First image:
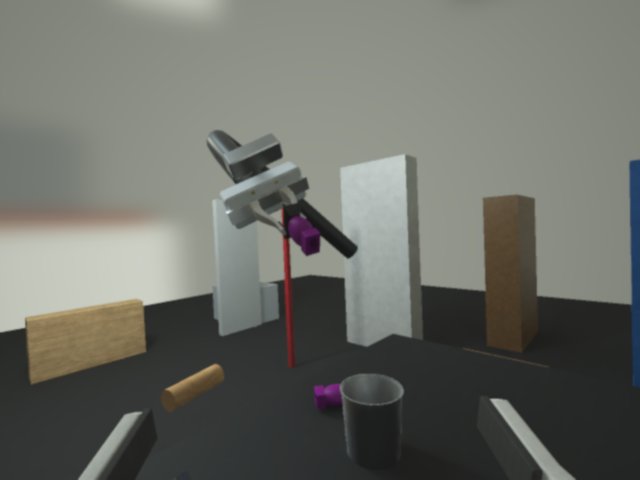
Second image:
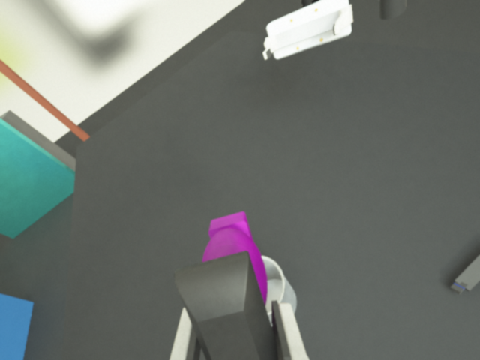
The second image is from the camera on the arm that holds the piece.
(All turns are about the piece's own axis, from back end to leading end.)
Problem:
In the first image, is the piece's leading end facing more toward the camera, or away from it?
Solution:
toward

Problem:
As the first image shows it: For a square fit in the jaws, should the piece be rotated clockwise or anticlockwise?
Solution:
anticlockwise
